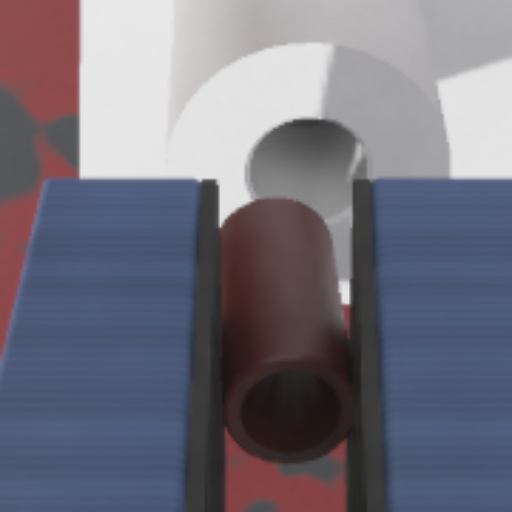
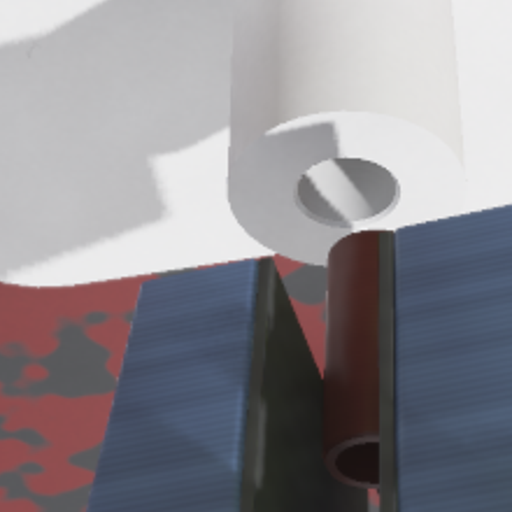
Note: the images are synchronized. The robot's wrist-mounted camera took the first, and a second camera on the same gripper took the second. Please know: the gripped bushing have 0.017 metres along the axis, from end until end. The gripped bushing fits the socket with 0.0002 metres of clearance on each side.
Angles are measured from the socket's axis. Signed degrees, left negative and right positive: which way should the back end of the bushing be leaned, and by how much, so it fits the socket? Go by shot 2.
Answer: +2°
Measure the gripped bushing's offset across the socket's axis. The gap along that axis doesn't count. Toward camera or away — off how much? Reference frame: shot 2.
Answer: 1.5 mm toward the camera.
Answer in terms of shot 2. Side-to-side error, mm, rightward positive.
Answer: 2.1 mm
